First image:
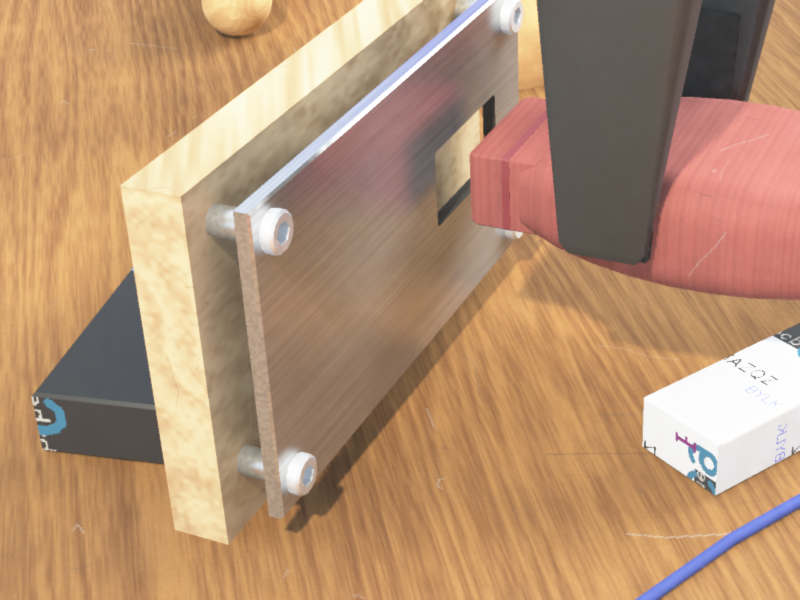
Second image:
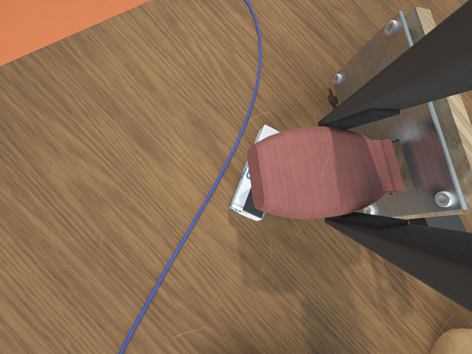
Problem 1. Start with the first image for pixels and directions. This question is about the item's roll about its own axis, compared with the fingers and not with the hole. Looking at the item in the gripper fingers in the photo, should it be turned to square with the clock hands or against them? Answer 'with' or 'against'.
with
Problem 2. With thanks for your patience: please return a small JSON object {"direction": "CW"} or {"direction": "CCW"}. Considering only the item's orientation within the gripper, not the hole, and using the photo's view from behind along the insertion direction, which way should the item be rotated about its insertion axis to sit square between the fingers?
{"direction": "CW"}
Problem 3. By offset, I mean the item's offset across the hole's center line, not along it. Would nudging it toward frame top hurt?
Yes
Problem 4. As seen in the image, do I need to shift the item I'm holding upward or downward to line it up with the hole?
downward
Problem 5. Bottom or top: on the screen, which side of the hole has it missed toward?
top
